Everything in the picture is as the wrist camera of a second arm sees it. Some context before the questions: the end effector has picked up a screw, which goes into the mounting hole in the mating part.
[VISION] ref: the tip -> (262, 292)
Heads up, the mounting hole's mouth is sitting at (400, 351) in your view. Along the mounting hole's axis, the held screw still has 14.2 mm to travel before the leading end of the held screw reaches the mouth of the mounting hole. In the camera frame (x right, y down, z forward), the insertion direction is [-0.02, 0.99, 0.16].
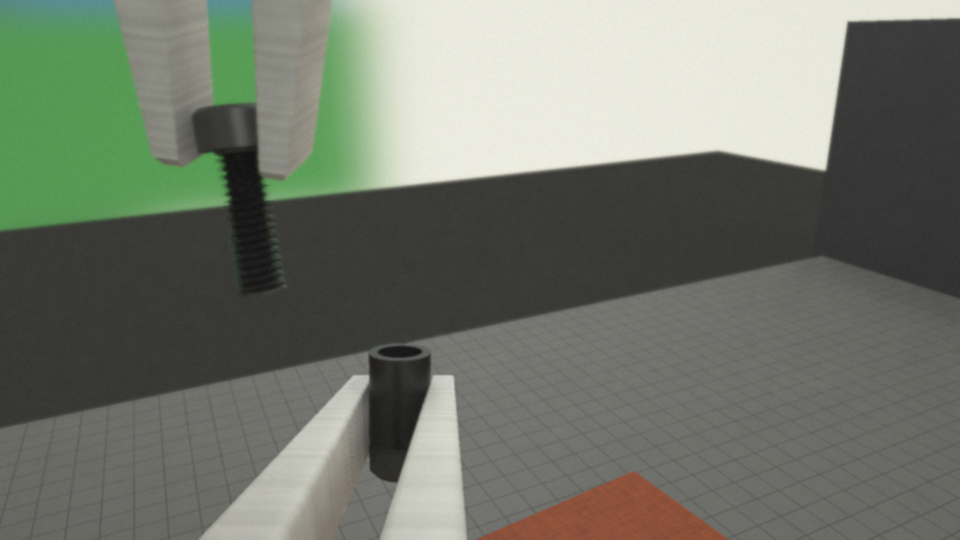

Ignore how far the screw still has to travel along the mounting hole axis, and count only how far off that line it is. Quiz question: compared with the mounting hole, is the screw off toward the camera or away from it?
Toward it

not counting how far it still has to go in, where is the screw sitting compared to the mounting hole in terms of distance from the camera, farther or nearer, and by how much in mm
nearer, 12 mm

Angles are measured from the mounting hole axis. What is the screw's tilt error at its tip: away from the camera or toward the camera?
The tip is off by 2° toward the camera.

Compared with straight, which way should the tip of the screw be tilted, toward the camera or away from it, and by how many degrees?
Away from the camera, 2°

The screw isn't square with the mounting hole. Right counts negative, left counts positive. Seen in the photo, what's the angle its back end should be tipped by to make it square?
-7°

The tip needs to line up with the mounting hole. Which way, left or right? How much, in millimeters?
Right, 23 mm

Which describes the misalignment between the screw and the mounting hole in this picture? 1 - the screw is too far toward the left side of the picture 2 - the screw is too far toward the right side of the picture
1
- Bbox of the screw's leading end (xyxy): [237, 287, 286, 297]
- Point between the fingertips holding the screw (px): (236, 162)
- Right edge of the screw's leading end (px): (286, 288)
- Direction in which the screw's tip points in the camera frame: [0.11, 0.98, 0.15]
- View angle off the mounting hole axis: 74°
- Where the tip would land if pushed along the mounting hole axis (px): (264, 377)
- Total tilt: 7°
